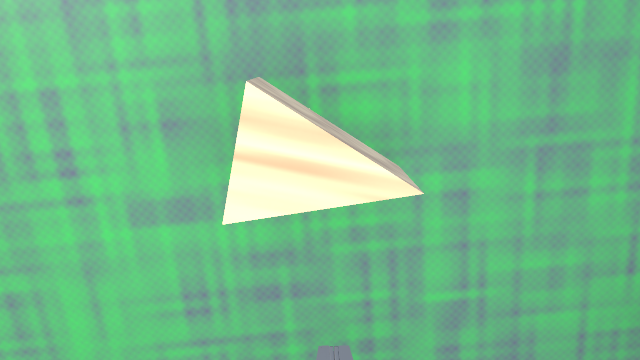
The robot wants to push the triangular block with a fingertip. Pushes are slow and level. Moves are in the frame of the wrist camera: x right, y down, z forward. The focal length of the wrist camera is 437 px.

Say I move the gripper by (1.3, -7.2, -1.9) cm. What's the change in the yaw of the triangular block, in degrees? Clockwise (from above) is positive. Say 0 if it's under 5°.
-42
